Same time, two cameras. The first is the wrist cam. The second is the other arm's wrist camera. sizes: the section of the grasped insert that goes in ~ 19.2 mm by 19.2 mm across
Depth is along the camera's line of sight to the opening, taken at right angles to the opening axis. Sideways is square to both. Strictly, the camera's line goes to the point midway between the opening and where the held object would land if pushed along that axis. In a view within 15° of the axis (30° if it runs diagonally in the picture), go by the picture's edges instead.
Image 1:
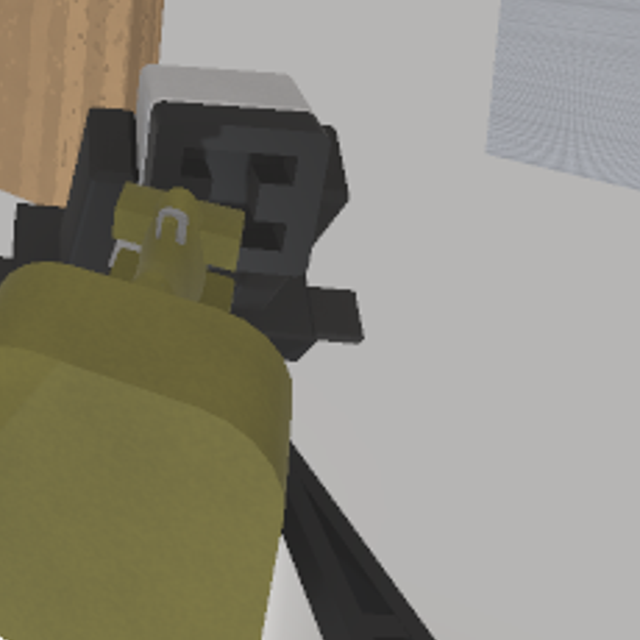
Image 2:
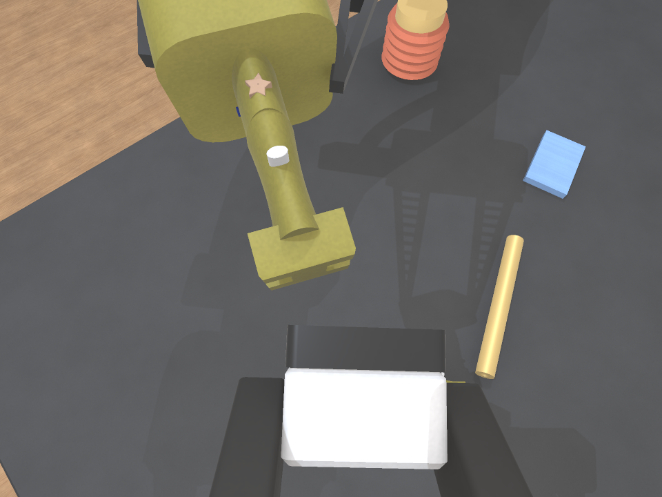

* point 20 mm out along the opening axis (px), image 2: (361,235)
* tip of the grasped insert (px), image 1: (178,243)
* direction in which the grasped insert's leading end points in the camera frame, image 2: [0.28, 0.94, -0.18]
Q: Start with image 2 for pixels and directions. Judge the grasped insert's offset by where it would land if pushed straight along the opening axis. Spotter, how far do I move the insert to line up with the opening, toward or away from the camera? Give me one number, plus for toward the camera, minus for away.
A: -3.0 mm
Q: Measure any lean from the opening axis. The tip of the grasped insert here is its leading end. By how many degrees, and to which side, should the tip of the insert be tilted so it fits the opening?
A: 18° to the left
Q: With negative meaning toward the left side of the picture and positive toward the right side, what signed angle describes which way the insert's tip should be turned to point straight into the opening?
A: -18°
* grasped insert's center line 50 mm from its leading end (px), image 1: (114,463)
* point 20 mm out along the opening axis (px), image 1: (261,272)
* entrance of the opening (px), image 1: (233,199)
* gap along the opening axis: 10.9 mm
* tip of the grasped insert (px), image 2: (309,273)
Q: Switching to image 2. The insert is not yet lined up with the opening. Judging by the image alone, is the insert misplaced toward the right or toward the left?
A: Toward the left
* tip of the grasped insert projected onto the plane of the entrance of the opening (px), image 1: (168,206)
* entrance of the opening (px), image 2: (359,328)
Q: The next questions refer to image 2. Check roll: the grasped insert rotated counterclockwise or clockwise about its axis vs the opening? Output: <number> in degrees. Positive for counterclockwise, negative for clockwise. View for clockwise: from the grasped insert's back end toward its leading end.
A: 0
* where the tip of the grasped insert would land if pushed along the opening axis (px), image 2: (307,326)
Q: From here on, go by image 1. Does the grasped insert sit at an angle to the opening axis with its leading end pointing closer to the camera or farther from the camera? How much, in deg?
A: farther, 8 deg
